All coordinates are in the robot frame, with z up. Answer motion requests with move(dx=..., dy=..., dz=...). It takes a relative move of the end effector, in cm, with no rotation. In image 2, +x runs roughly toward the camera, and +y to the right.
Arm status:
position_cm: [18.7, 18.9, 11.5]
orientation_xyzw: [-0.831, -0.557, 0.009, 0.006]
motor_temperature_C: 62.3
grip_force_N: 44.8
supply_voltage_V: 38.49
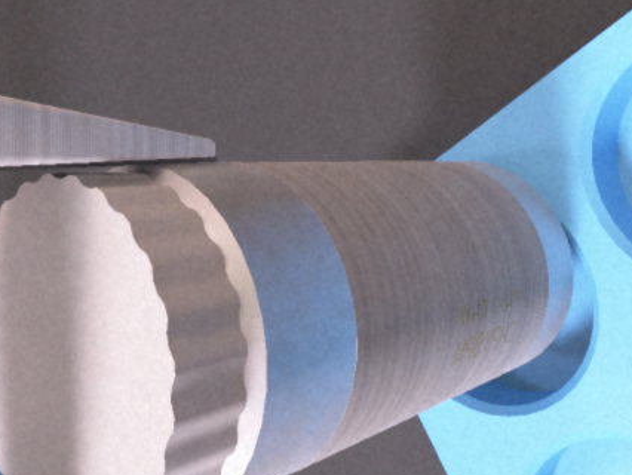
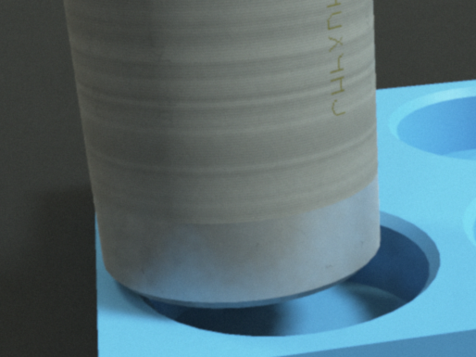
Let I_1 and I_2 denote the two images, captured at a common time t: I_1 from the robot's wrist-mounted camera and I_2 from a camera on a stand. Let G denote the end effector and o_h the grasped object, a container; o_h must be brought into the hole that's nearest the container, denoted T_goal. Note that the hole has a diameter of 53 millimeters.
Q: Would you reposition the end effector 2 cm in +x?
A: move(dx=2.0, dy=0.0, dz=0.0)

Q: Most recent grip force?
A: 44.8 N
